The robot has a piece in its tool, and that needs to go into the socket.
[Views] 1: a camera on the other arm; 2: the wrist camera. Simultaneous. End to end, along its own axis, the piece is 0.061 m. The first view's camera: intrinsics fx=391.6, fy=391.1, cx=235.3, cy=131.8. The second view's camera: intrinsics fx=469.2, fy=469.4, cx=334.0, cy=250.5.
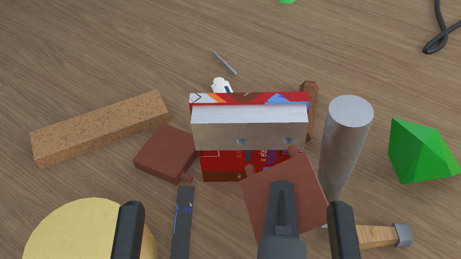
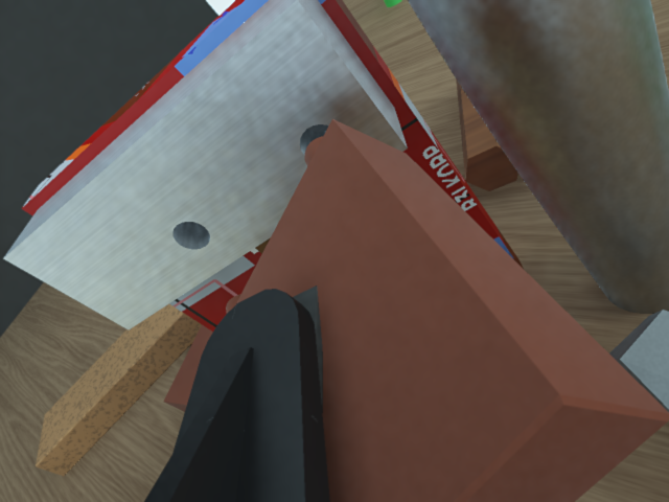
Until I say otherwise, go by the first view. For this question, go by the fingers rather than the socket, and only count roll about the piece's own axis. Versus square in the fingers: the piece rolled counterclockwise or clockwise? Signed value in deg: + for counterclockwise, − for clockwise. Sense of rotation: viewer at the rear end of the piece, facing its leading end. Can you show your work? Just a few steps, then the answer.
Across its leading end, its midline runs from x=244, y=167 to x=295, y=145
Square in the fingers, that would run from x=242, y=162 to x=296, y=150
So it's rolled about 22° counterclockwise
=> 22

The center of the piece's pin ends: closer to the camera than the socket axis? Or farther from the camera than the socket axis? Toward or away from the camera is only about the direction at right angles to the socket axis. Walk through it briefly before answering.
The first view: leading end at x=269, y=156, socket at x=265, y=141
The second view: leading end at x=279, y=235, socket at x=251, y=193
Let g be the gap along the axis, d the offset away from the first view's camera, and s the offset to the right in the first view
s ≈ 2.8 mm
In the first view it looks 11.7 mm out along the axis: 0.79 g + 0.62 d = 11.7
In the second view it looks 6.2 mm across the axis (right is positive): 0.8 d + 0.6 s = 6.2
Solving: g = 10.4 mm, d = 5.6 mm
=> Farther

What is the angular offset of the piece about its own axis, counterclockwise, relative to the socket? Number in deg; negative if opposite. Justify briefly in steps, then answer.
Across its leading end, its midline runs from x=244, y=167 to x=295, y=145
Matched to the socket, that would run from x=242, y=162 to x=296, y=150
So it's rolled about 22° counterclockwise
=> 22

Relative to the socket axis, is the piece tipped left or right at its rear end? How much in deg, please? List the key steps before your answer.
Leading end at x=269, y=156
20 mm back along its center line: x=277, y=179
If it were straight, that would be at x=270, y=179
The difference has a component of 7.0 px right
At about 1.41 px/mm, that's 7.0 / 1.41 = 5.0 mm
Its rear end leans asin(5.0 / 20) = 14° that way, so its leading end points left
=> Right, 14°

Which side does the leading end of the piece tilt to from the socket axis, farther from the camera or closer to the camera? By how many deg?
Closer, 4°

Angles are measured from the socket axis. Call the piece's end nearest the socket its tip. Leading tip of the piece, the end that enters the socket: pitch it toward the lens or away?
Away

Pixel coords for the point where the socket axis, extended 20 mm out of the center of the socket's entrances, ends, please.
x=266, y=163

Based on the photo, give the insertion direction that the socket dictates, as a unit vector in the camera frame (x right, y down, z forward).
[0.02, -0.77, 0.63]

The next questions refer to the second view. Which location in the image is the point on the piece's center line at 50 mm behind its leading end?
x=369, y=488

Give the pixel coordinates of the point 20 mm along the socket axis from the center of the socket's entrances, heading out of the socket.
x=241, y=261

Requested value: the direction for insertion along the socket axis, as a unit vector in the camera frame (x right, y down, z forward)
[-0.05, -0.67, 0.74]

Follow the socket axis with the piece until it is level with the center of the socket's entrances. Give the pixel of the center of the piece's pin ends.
x=281, y=202

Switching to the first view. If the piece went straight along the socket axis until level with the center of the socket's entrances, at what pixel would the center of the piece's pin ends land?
x=269, y=145

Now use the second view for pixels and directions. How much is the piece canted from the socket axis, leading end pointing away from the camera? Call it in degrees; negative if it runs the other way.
9
